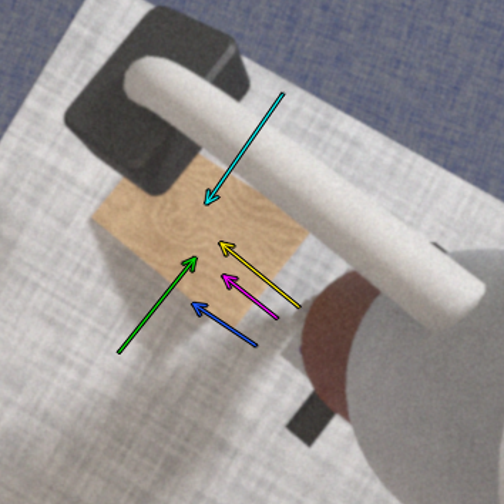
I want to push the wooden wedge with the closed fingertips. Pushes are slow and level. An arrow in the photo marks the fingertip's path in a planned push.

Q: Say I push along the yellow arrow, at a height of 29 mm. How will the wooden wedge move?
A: It slides along with almost no turn.
